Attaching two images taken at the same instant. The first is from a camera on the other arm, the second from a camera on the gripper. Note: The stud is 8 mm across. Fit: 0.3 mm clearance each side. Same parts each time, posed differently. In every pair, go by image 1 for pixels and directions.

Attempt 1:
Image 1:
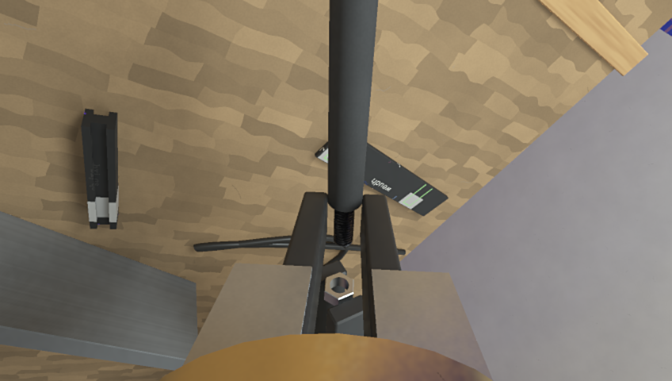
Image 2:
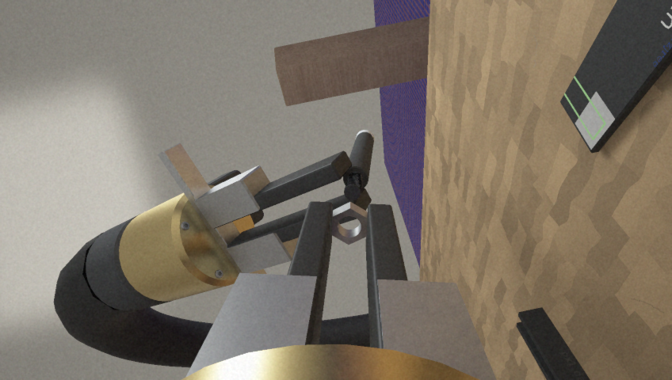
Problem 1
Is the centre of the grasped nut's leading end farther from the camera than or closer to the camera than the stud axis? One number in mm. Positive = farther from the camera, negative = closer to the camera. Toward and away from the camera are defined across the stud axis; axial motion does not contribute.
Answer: 1.2
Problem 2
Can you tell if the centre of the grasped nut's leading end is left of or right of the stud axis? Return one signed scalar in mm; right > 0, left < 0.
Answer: -0.8
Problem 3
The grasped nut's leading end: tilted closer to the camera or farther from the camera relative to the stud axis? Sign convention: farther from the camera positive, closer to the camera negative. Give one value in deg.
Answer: -4
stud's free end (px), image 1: (343, 240)
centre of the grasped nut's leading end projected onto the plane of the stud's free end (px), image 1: (341, 238)

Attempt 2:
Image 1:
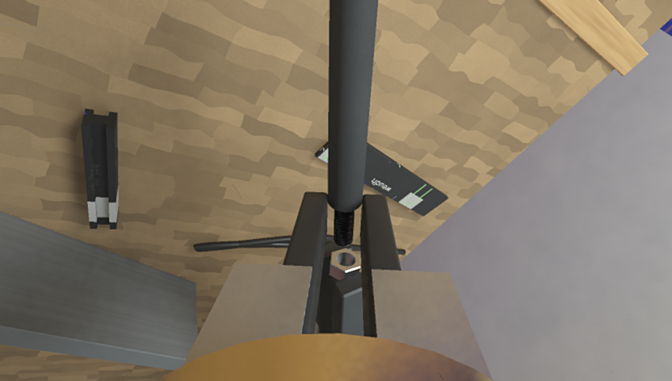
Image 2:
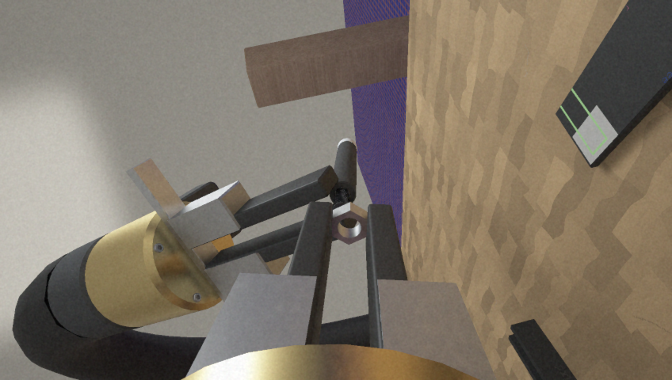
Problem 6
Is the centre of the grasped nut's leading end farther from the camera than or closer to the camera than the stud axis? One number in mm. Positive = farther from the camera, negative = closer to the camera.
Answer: 5.3
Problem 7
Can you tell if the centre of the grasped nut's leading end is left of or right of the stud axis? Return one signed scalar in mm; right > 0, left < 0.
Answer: 1.5
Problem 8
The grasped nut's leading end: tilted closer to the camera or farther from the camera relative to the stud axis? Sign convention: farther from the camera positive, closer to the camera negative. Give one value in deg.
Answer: 3
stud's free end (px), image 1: (343, 240)
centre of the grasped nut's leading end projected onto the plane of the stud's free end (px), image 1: (347, 231)

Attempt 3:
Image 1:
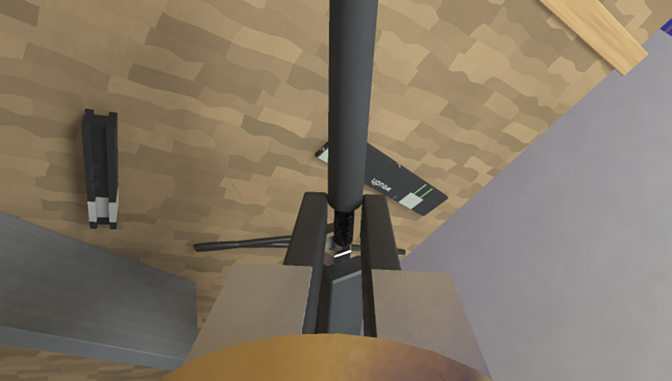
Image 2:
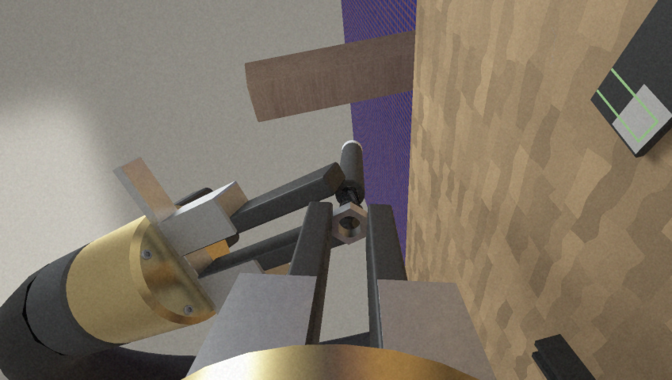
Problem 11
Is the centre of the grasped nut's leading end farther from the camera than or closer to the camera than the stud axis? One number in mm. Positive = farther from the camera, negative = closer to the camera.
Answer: -1.4
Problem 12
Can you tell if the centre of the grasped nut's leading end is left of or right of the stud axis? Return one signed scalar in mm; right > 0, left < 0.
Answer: -3.2
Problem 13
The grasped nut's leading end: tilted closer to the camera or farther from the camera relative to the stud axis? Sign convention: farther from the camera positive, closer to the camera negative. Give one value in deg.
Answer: 1
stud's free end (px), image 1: (343, 240)
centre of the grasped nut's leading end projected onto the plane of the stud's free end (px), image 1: (335, 242)
